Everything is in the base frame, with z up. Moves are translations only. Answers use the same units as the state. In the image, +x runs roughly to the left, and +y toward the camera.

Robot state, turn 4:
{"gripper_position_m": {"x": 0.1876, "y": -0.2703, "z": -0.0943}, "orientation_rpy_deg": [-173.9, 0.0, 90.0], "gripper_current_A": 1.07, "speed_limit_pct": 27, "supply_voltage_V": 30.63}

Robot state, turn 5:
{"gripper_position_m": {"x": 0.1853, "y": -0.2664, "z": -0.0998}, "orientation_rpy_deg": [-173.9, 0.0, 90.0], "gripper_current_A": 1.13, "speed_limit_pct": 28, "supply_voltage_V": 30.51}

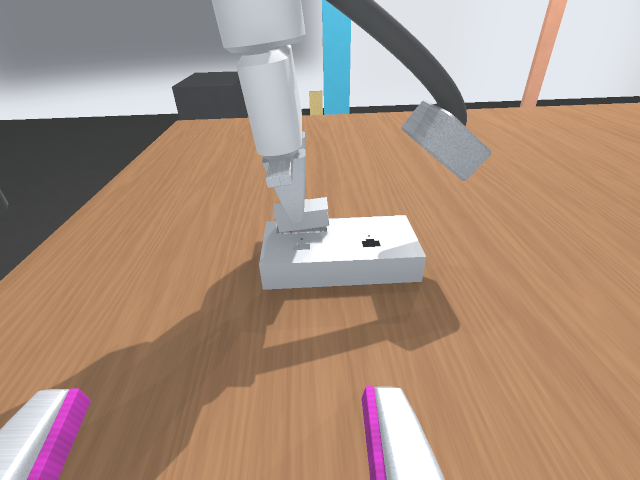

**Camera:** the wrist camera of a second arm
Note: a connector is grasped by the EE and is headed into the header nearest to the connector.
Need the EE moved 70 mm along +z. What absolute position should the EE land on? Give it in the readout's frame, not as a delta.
{"x": 0.1853, "y": -0.2664, "z": -0.0298}
